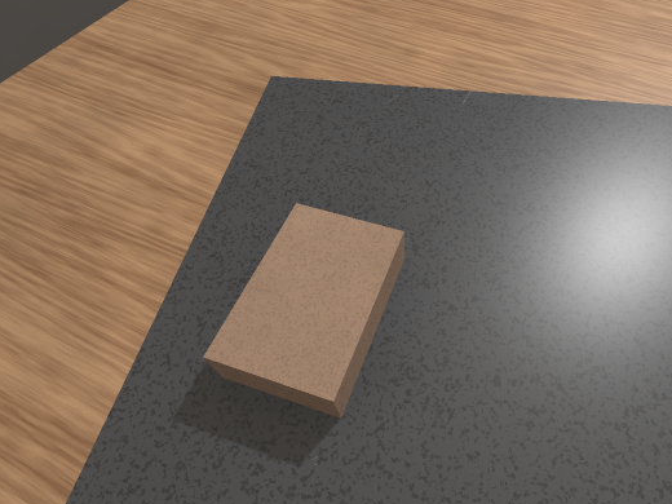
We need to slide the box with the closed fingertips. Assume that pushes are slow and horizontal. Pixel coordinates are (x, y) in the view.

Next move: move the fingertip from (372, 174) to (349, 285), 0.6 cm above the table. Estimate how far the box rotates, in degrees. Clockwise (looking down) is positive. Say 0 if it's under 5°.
15

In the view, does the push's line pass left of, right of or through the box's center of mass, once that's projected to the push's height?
Right of it

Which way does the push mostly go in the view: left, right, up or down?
down
